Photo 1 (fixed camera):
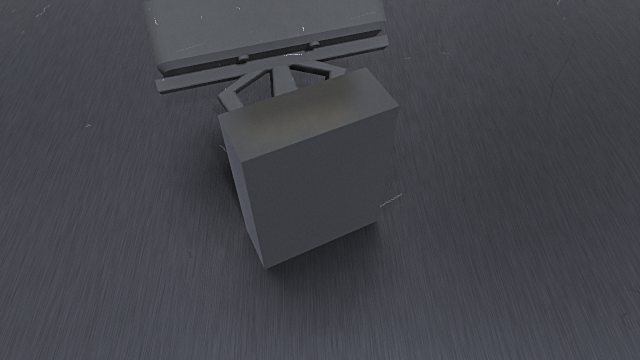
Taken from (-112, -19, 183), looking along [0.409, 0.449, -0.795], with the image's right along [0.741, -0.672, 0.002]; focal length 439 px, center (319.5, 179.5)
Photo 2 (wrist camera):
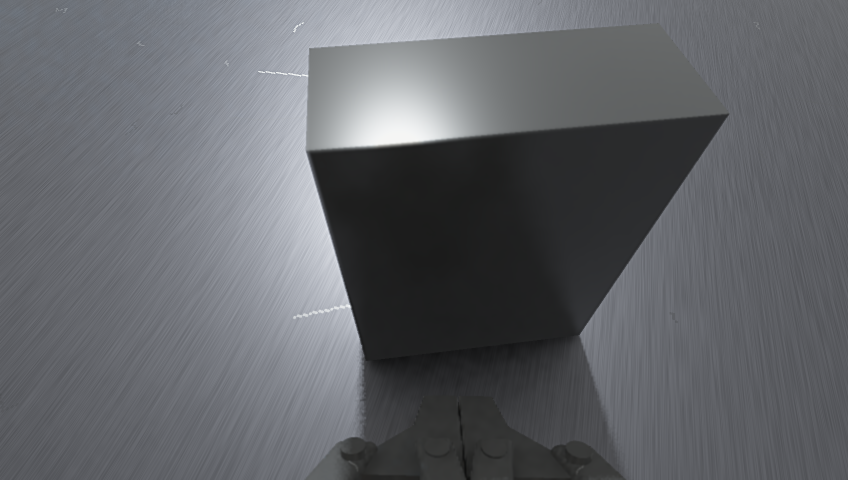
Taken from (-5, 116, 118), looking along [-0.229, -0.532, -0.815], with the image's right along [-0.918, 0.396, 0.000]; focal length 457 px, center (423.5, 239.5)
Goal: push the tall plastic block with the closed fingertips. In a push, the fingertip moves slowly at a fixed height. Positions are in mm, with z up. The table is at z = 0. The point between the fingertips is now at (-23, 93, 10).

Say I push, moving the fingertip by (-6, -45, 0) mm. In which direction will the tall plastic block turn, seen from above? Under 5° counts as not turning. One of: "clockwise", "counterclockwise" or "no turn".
clockwise

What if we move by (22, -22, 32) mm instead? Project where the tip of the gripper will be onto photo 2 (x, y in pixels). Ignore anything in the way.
(308, 301)

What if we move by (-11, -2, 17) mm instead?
(504, 359)

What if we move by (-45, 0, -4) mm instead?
(615, 345)

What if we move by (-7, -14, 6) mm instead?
(459, 337)
